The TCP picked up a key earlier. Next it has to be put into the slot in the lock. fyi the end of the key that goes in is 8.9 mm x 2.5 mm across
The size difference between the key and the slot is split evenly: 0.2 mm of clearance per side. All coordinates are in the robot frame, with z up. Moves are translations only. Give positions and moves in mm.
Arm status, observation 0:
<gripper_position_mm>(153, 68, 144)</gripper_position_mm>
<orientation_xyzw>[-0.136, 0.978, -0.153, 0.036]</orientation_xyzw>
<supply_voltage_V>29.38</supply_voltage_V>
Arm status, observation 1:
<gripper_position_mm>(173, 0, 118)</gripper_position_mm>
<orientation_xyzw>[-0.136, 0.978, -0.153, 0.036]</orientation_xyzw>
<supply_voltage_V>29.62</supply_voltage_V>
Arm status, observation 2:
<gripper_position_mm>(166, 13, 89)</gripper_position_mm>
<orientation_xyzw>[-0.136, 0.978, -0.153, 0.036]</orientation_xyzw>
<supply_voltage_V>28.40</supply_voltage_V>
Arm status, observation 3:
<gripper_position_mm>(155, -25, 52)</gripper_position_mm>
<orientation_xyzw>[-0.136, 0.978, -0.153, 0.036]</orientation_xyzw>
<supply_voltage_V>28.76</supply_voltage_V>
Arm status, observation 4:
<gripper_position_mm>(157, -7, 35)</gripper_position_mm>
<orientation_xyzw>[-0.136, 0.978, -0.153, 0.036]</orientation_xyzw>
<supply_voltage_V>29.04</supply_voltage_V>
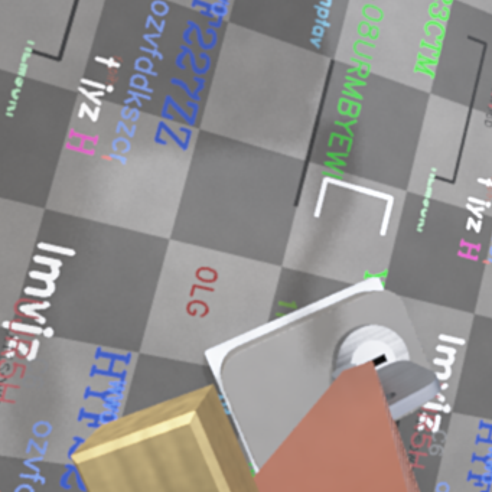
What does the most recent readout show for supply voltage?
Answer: 29.04 V
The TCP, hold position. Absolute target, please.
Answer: (157, -7, 35)
